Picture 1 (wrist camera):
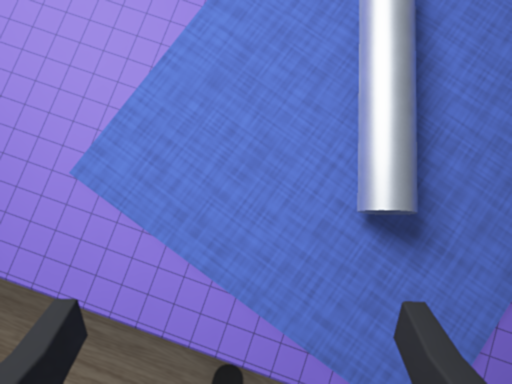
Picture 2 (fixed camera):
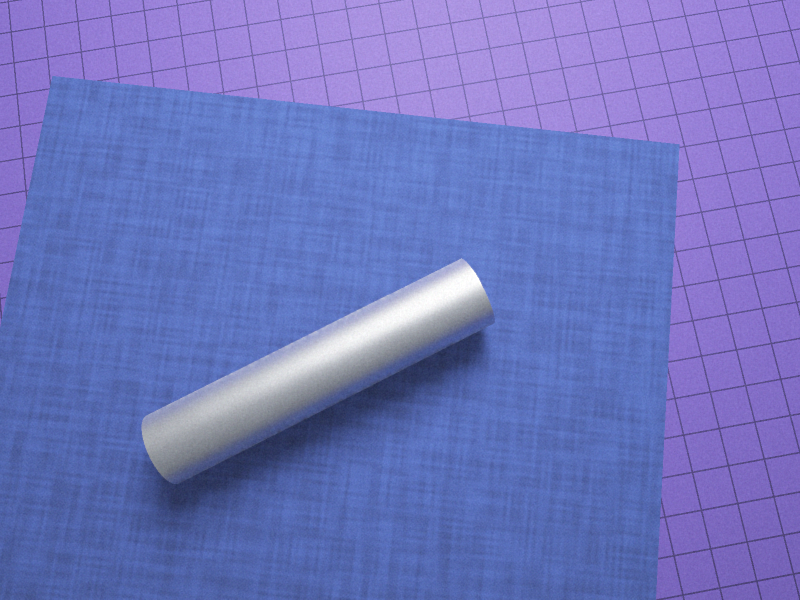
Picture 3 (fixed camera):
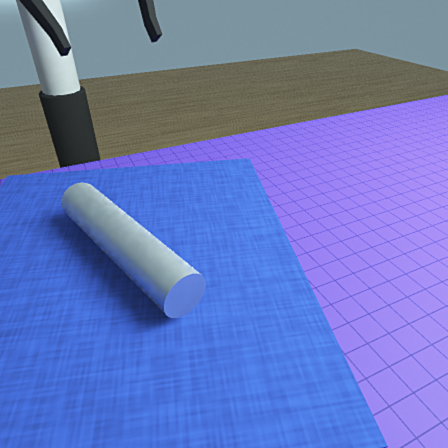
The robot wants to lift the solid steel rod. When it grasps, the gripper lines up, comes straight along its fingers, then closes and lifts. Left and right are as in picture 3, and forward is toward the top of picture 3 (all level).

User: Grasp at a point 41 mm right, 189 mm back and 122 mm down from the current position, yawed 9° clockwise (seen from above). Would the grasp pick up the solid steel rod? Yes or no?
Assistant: No
